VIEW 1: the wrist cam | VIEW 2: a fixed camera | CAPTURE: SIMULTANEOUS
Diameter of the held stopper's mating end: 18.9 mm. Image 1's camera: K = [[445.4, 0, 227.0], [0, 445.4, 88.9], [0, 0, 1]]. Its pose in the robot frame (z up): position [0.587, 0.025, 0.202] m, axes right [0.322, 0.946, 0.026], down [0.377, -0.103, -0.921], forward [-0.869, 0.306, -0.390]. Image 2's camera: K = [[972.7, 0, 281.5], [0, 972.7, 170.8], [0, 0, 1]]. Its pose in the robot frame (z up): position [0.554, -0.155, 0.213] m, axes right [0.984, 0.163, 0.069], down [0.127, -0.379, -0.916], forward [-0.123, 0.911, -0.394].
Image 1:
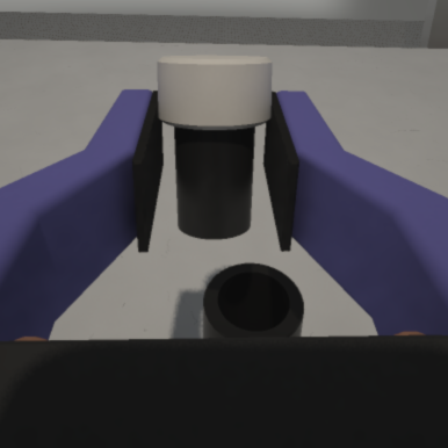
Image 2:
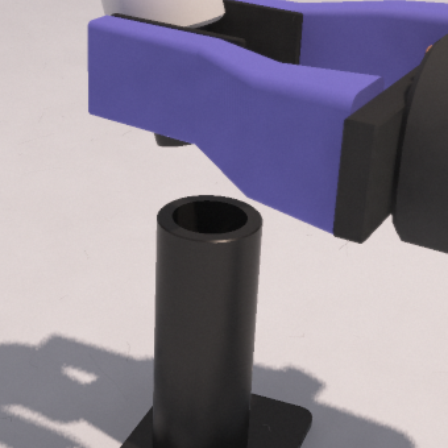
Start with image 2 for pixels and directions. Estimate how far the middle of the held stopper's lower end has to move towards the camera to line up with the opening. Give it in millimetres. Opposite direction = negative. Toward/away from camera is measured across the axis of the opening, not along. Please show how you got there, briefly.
Image 2: tip at [193, 135], opening at [210, 216]
Image 1: tip at [214, 223], opening at [253, 299]
Let g be the gap along the axis, d the offset away from image 2's camera, and s the offset to the right in image 2
s ≈ -4.8 mm
In image 2 it looks 18.9 mm out along the axis: 0.9 g + 0.44 d = 18.9
In image 1 it looks -10.6 mm across the axis (right is positive): 0.79 d + 0.61 s = -10.6
Solving: g = 25.7 mm, d = -9.7 mm
=> -9.7

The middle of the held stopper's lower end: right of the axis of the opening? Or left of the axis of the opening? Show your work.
Tip at [193, 135], opening at [210, 216]
Gap along the axis ≈ 25.8 mm
Pushed straight in, it lands at [190, 233]
Its miss has a component of 19.2 px left
Scale that way ≈ 4.03 px/mm
Offset = 19.2 / 4.03 = 4.8 mm
=> Left

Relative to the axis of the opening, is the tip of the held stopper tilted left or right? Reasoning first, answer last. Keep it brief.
Tip at [193, 135]
30 mm back along its center line: [164, 8]
If it were straight, that would be at [198, 9]
The difference has a component of 34.5 px left
At about 4.5 px/mm, that's 34.5 / 4.5 = 7.7 mm
Its top leans asin(7.7 / 30) = 15° that way, so its tip points right
=> Right

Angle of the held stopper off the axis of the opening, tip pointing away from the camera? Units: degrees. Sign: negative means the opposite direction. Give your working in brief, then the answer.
If it were straight, the held stopper would be seen about 69° from end-on
It's seen about 77° from end-on
Its top leans 77 - 69 = 8° away from the camera, so its tip points towards the camera
=> -8
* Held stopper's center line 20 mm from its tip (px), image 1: [214, 142]
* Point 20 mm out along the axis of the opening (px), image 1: [257, 240]
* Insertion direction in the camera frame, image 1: [-0.03, 0.92, 0.39]
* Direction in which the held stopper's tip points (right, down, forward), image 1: [-0.01, 0.99, 0.11]
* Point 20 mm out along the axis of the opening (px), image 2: [213, 143]
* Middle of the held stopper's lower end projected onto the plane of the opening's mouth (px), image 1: [212, 302]
